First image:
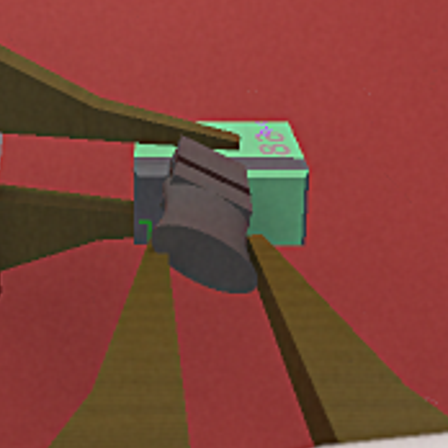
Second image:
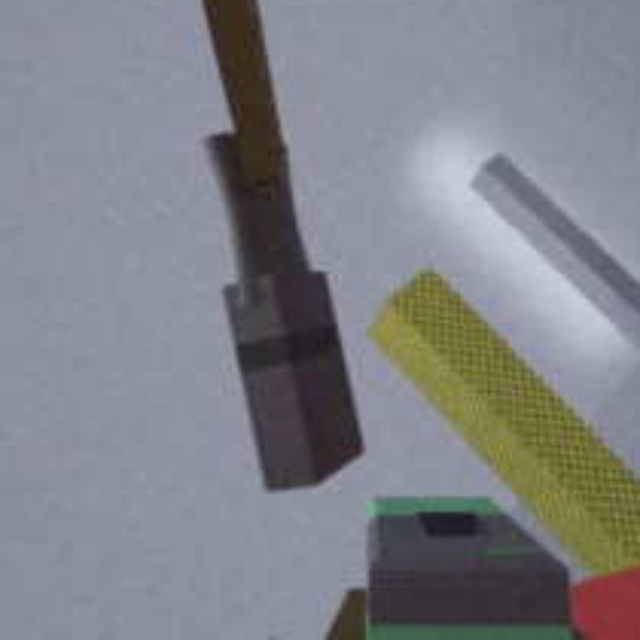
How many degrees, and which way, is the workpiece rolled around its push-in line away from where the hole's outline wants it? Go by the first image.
23.3° clockwise.

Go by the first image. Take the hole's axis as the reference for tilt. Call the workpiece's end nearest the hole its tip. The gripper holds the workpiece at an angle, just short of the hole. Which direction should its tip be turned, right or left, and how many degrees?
Left, 3.6 degrees

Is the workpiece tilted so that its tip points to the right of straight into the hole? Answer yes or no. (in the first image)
yes

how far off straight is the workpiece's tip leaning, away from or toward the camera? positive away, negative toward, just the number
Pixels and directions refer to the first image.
+13.4°

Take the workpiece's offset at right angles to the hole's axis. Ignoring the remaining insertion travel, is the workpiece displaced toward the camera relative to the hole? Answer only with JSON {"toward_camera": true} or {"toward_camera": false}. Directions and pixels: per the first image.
{"toward_camera": true}

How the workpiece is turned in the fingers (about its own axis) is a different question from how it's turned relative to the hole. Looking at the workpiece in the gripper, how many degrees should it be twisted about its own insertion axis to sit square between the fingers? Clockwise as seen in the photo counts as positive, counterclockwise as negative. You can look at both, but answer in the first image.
-24.5°

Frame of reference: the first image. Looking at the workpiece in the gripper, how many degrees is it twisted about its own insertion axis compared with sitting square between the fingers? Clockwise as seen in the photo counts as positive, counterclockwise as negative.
24.5°

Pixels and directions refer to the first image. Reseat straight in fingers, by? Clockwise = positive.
-24.5°
